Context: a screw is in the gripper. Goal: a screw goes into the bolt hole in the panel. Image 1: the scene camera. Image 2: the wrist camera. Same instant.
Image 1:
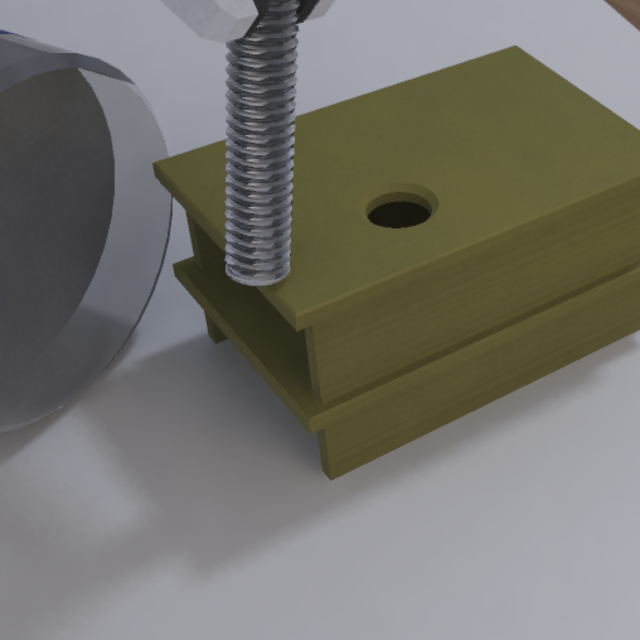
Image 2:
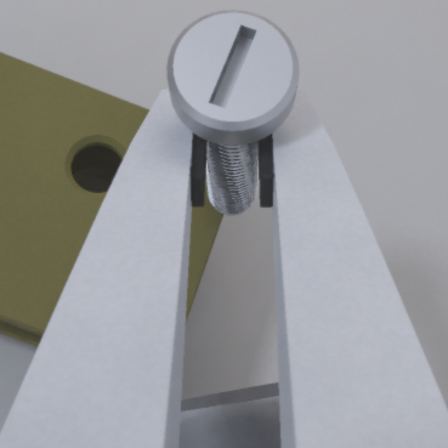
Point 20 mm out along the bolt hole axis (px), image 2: (104, 131)
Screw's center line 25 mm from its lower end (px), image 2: (232, 154)
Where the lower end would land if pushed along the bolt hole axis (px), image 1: (258, 276)
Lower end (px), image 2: (232, 193)
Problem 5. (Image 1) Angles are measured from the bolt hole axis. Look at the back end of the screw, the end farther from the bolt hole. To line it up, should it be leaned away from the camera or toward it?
Toward it
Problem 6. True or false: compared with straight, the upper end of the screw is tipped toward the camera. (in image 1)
False
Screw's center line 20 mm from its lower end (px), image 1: (260, 152)
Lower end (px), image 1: (257, 271)
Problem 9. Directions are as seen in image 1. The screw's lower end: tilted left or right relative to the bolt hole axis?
Left
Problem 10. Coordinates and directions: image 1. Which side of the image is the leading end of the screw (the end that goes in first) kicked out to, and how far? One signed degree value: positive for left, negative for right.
8°
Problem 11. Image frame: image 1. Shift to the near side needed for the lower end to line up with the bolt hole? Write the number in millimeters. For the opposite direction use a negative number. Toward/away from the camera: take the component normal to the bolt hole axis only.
-16.1
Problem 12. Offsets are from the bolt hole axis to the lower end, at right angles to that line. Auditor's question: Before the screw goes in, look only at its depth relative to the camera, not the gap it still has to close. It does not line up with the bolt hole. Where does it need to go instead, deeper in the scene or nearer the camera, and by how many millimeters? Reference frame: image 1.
Deeper in the scene, 16.1 mm
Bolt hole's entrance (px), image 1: (398, 204)
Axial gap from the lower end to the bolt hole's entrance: 1.0 mm
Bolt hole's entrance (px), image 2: (98, 165)
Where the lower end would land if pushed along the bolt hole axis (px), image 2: (231, 195)
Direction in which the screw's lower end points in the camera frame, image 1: [-0.15, 0.86, 0.49]
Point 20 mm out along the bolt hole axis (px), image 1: (392, 99)
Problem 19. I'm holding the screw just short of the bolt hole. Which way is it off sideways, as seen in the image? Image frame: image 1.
Left.
